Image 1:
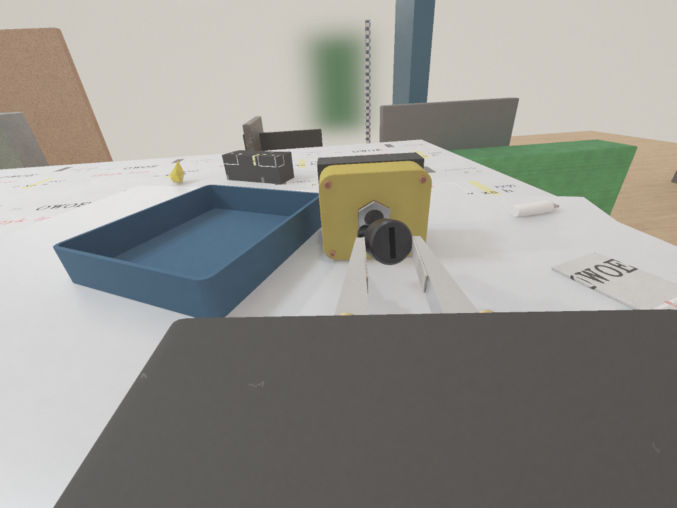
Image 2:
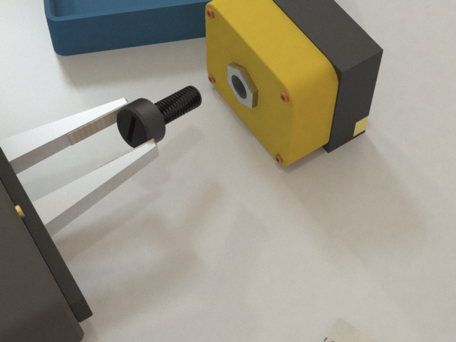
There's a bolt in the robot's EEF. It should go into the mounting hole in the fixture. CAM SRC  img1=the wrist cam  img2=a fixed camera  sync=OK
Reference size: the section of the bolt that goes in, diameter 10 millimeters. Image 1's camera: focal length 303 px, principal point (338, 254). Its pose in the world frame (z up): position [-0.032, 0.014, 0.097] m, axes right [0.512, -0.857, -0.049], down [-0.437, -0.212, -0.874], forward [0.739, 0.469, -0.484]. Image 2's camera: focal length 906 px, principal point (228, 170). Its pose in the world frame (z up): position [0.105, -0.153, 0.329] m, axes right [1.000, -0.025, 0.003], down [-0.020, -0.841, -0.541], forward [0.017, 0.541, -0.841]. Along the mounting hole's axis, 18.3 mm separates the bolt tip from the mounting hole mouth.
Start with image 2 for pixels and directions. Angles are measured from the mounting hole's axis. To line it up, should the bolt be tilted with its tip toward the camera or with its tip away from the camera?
Tilt it 21° with its tip toward the camera.

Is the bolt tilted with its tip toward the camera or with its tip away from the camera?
It's tilted 21° with its tip away from the camera.

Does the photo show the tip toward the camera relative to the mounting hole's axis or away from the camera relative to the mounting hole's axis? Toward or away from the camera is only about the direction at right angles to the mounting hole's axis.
away
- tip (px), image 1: (365, 233)
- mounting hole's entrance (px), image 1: (374, 218)
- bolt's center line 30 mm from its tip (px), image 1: (387, 241)
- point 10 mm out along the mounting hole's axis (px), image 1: (376, 225)
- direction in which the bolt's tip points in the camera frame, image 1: [-0.22, -0.17, 0.96]
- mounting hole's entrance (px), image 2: (239, 87)
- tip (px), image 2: (193, 96)
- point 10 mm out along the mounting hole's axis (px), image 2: (219, 97)
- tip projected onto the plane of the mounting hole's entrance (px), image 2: (230, 76)
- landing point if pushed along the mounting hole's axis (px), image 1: (362, 220)
